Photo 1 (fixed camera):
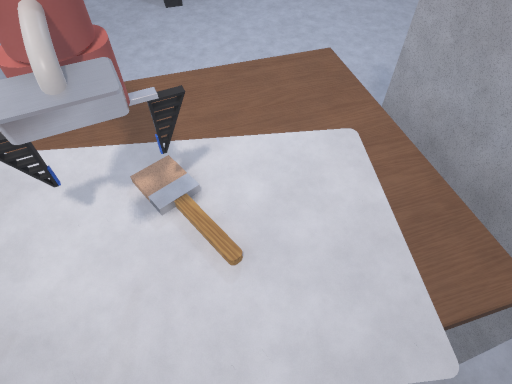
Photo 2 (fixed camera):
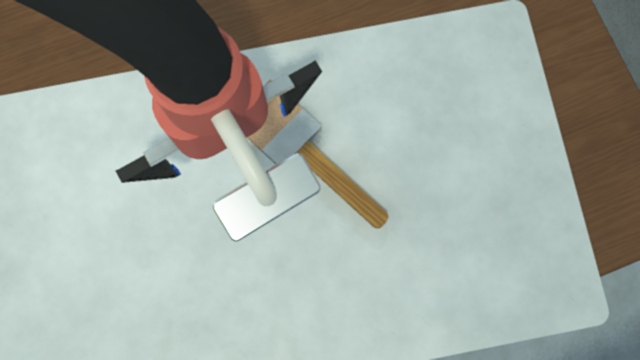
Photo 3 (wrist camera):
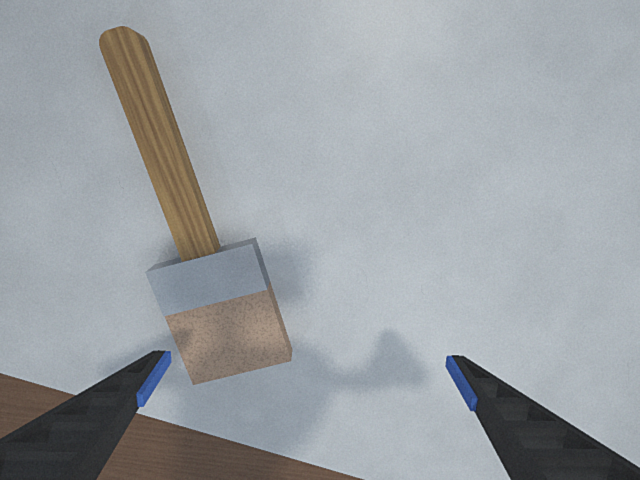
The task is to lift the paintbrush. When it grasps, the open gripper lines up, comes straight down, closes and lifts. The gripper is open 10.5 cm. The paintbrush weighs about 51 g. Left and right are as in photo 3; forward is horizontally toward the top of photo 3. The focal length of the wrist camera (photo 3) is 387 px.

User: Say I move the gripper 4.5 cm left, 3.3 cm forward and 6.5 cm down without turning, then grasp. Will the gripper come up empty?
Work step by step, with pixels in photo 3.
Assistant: Open fingertips: (121, 231) and (324, 236)
Their height above the table: 0.7 cm
Way in: clear.
The fingers overlap it by 0.5 cm from their tips.
Width at the pads: 1.8 cm
Once gripped, the pads press on it about 10° from head-on.
Weight: about 51 g
Center of mass: (203, 259), 1.5 cm horizontally from the middle of where it's gripped
The pads can hold that.
Answer: No.

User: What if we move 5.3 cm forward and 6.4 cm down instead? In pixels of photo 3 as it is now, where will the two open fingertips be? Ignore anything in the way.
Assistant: (206, 191) and (413, 197)

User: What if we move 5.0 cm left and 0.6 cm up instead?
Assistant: (27, 366) and (315, 370)

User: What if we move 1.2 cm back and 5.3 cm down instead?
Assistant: (210, 319) and (410, 323)

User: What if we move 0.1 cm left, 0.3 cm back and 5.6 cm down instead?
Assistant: (209, 301) and (408, 305)
